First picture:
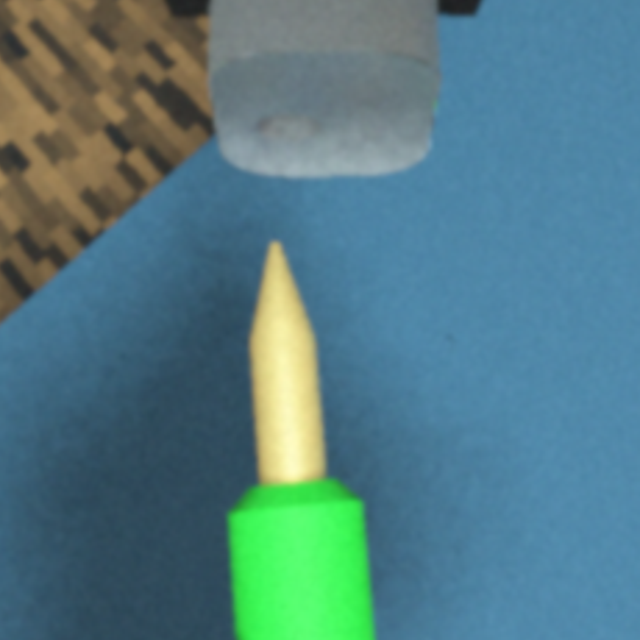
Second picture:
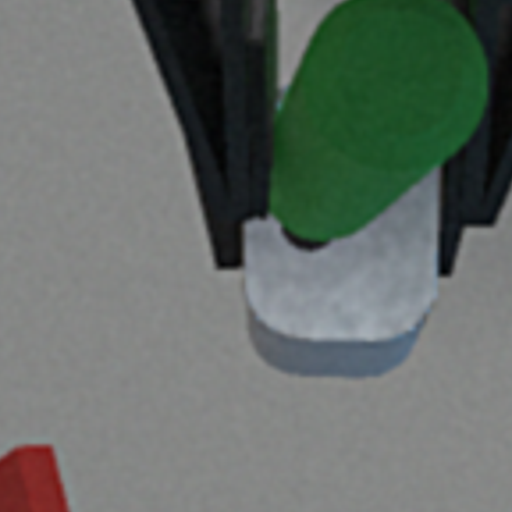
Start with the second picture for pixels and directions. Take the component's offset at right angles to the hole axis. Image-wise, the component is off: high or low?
Low
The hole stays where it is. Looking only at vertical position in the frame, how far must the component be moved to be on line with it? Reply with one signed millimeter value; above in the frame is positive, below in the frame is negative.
+1.2 mm
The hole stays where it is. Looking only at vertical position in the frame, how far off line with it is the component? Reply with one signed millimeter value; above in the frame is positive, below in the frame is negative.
-1.2 mm
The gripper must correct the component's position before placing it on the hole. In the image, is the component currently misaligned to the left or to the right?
To the left
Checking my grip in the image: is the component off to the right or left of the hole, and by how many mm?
Left, 1.3 mm
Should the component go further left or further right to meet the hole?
right
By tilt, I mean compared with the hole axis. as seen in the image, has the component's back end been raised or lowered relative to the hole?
it's been lowered.
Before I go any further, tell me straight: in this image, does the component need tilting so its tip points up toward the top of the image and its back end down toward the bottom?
No
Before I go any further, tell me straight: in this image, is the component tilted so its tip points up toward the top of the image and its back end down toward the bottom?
Yes
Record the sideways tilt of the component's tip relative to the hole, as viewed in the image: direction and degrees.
Left, 5°
